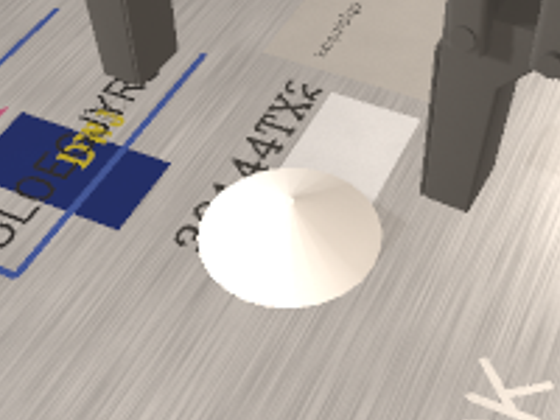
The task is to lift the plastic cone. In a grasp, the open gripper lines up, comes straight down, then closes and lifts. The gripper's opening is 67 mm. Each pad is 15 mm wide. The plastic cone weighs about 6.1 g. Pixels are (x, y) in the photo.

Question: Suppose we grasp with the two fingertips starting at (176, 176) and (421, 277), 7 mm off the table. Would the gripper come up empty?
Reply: Yes
